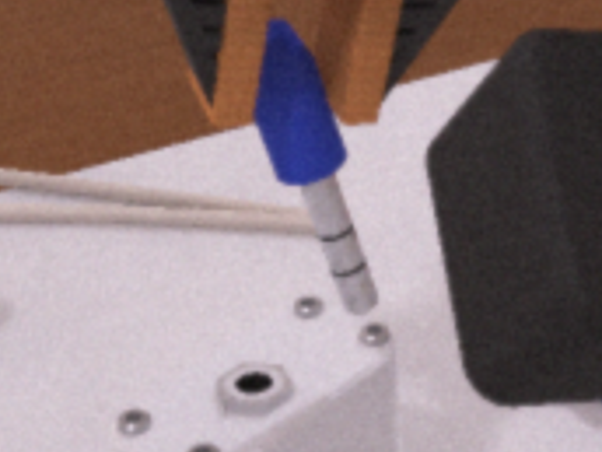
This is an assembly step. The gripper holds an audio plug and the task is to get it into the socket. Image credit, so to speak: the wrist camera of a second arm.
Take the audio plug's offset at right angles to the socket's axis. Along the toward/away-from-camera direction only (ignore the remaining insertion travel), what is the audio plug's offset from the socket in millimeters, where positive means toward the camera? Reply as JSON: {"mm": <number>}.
{"mm": -3.8}
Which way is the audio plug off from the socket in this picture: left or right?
right
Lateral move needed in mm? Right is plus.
-19.2 mm
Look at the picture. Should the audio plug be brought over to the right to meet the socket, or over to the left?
left
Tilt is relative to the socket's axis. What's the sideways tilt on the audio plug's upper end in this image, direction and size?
Left, 15.0°
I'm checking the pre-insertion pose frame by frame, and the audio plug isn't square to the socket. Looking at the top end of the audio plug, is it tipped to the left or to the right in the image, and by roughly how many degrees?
To the left, about 15.0°
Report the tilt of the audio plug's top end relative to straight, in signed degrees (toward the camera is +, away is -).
+3.2°
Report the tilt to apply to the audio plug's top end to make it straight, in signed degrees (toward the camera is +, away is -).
-3.2°
